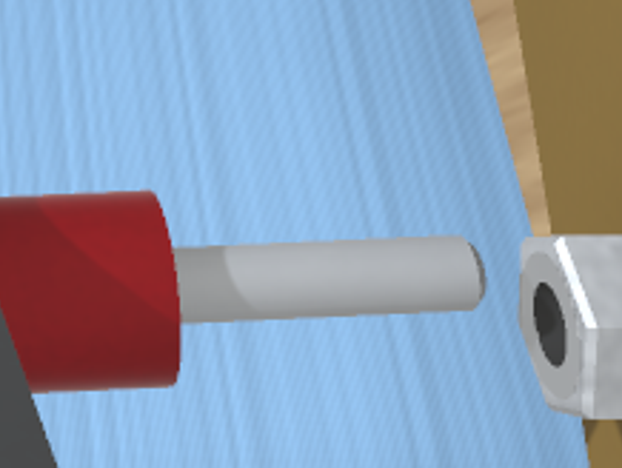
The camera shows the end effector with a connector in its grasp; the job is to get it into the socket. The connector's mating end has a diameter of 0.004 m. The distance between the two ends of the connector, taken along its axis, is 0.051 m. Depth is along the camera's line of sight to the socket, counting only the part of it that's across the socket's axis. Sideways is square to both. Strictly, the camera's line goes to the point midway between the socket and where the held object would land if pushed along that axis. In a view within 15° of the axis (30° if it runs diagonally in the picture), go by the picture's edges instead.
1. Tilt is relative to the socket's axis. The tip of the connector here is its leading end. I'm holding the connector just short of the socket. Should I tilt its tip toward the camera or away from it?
Toward the camera.

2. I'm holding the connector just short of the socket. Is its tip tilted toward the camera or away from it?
Away from the camera.

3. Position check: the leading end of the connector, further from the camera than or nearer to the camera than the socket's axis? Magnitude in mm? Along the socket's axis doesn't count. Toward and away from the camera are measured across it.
0 mm

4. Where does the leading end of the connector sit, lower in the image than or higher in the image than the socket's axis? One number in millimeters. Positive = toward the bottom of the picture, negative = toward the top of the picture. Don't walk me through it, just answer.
-3

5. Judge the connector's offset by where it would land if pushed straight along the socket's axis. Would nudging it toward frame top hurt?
Yes

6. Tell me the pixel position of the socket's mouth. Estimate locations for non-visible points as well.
[550, 324]

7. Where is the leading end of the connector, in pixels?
[475, 271]

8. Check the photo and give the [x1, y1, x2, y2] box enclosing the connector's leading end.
[464, 245, 486, 298]

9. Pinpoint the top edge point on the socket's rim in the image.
[543, 281]

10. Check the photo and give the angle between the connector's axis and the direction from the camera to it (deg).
69 degrees

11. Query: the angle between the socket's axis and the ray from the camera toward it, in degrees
69 degrees

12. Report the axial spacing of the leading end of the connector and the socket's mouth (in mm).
4 mm

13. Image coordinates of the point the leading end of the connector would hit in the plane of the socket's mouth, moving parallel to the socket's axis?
[541, 271]

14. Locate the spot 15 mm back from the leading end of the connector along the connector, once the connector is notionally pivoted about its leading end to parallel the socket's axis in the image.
[209, 273]

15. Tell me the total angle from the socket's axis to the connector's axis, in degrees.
3 degrees
